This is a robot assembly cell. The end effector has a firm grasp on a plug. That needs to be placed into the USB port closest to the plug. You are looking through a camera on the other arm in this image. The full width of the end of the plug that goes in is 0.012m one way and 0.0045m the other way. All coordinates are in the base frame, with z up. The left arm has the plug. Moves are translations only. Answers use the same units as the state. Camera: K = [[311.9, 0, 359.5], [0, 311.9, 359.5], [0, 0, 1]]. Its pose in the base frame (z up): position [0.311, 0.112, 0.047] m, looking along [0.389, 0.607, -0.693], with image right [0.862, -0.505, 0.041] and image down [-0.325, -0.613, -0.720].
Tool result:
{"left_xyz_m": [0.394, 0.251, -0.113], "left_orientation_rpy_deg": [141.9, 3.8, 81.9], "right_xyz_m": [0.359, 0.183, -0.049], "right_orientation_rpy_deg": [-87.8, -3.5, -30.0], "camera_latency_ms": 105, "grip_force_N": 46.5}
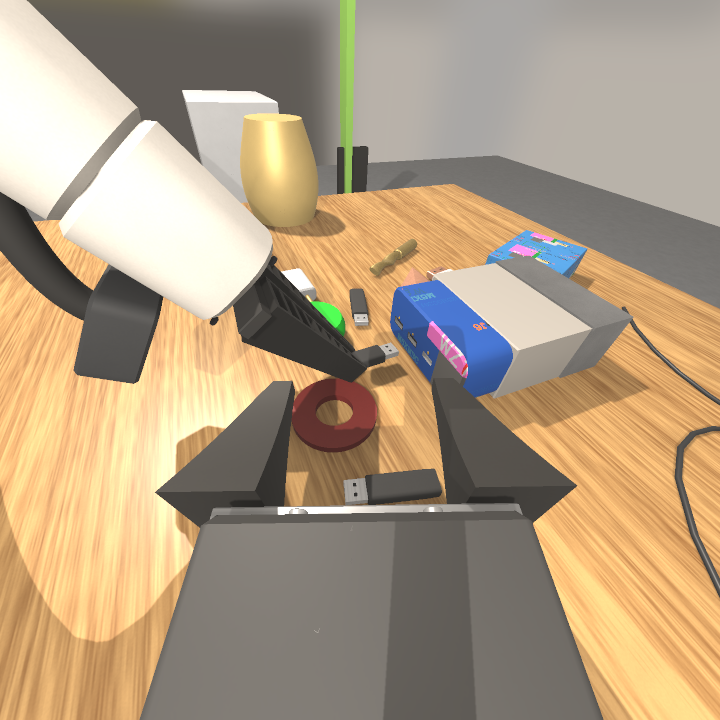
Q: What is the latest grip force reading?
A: 46.5 N
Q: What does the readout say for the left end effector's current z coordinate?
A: -0.113
